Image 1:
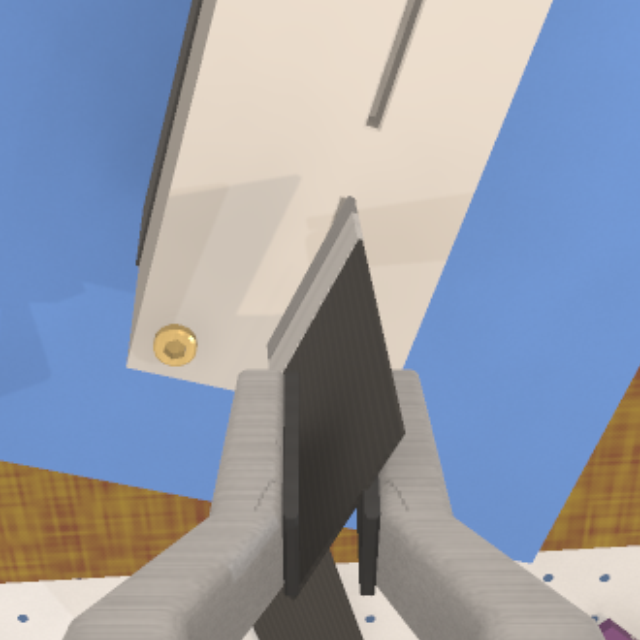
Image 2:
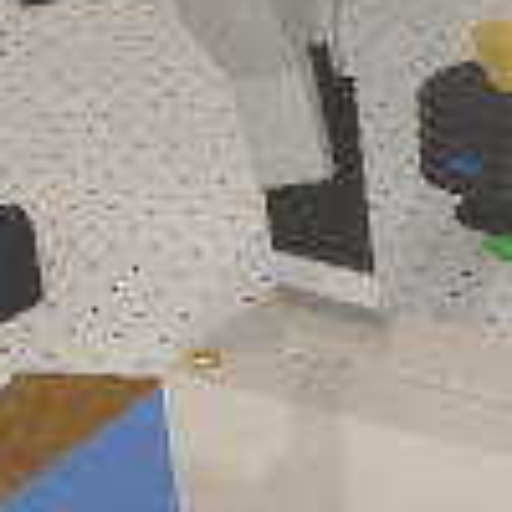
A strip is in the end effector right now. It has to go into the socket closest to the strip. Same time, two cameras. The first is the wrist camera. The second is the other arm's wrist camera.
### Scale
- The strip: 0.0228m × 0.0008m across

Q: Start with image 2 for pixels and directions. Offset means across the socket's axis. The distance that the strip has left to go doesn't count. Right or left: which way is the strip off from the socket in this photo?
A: It's off to the right.

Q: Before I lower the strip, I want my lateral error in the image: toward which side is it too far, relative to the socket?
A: The right.

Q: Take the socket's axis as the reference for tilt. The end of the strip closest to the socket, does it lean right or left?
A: It leans right.

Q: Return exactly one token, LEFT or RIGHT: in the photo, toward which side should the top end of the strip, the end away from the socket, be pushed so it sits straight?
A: RIGHT

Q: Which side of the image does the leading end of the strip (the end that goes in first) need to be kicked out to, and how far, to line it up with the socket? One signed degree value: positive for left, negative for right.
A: 3°

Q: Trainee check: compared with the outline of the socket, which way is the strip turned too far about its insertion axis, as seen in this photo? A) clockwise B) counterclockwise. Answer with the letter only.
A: A

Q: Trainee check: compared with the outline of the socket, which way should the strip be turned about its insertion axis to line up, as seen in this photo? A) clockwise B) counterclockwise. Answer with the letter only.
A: B

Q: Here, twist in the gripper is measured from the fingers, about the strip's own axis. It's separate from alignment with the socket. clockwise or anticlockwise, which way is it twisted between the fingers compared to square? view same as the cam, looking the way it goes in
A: clockwise

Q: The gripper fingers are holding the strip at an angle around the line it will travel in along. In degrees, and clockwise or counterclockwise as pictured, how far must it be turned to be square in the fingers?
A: 26 degrees, counterclockwise

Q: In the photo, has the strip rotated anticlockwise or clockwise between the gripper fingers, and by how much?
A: It has rotated 26° clockwise between the fingers.
